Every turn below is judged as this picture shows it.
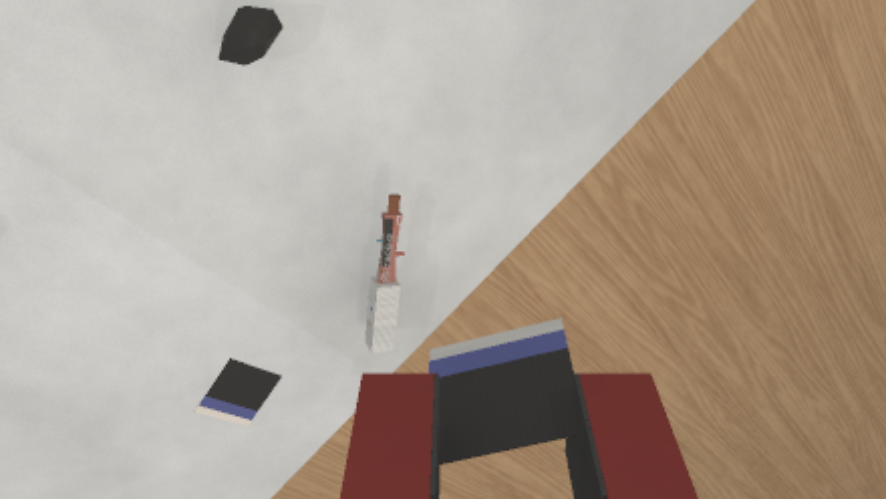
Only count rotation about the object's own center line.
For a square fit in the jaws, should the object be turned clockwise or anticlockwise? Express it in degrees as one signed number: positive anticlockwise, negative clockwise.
-17
